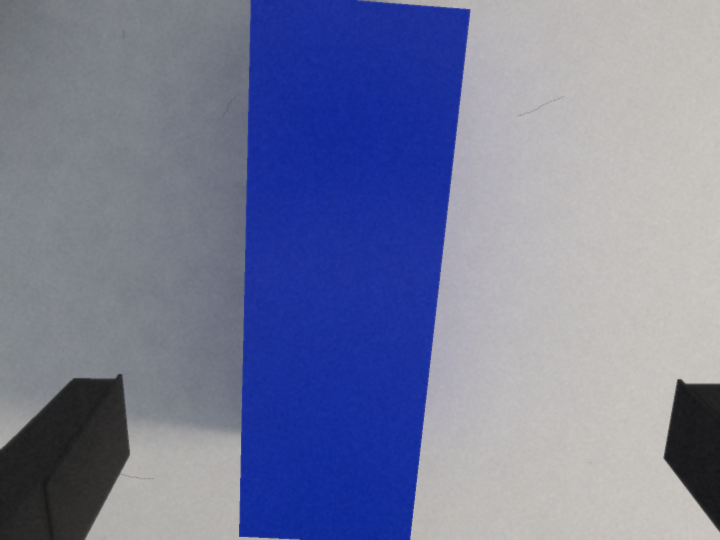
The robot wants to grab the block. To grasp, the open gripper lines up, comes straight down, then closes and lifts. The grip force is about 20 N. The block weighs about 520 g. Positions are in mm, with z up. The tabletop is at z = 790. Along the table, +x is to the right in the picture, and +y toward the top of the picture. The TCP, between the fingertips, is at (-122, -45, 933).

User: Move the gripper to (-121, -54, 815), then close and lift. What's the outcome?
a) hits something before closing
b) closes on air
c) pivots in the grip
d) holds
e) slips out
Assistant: d

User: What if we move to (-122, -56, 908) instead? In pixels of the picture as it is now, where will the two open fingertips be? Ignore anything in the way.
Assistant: (167, 401) and (612, 404)

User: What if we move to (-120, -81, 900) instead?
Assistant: (189, 478) and (594, 481)

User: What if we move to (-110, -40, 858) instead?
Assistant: (248, 261) and (596, 265)

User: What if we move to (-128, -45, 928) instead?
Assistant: (100, 401) and (624, 405)

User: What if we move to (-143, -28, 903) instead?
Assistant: (57, 269) and (518, 274)
